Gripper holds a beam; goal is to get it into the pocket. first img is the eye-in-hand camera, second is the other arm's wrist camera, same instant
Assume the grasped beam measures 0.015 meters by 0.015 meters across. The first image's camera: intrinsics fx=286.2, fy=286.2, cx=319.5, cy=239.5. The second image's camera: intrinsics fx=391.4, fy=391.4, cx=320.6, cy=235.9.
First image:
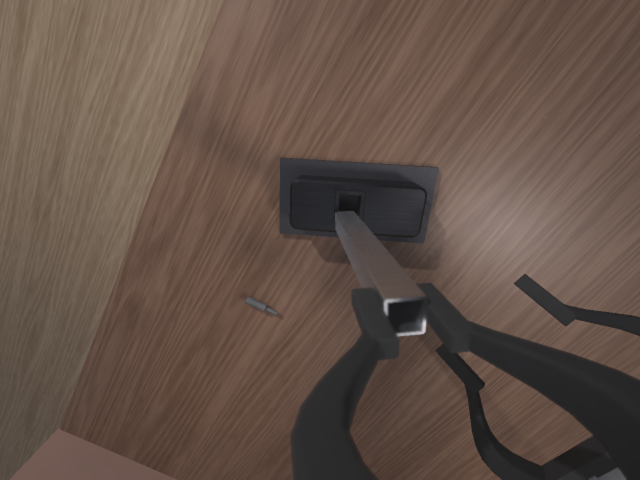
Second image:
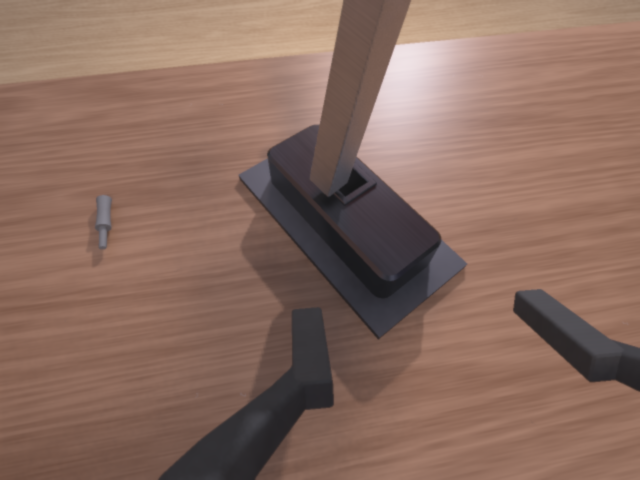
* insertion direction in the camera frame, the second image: [-0.02, 0.50, 0.86]
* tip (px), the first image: (344, 220)
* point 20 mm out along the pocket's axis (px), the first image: (350, 212)
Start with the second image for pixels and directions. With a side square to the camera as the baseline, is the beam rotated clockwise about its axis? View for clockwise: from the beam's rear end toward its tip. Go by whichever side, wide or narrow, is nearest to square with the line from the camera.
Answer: yes
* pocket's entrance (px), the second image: (347, 179)
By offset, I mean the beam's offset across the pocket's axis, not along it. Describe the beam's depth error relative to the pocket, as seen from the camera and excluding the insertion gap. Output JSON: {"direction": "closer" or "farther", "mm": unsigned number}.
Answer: {"direction": "closer", "mm": 5}
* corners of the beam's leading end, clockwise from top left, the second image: (308, 178), (328, 163), (348, 181), (328, 197)
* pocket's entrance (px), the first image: (349, 205)
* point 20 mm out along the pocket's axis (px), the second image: (350, 154)
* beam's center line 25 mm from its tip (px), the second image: (336, 150)
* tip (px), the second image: (328, 179)
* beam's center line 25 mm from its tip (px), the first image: (350, 229)
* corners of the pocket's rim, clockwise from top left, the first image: (340, 194), (360, 196), (358, 216), (338, 214)
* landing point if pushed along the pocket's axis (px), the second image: (328, 185)
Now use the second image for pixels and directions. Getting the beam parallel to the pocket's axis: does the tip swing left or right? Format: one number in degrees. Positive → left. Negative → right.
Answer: -7
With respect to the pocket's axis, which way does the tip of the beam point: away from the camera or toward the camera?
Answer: away
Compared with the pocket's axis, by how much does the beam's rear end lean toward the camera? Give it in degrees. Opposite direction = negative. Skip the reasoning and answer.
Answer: 4
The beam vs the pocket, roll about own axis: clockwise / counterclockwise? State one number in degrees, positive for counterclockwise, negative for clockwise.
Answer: 6
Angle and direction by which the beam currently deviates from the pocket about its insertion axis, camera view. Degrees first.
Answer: 6° counterclockwise
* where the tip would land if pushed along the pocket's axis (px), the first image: (344, 218)
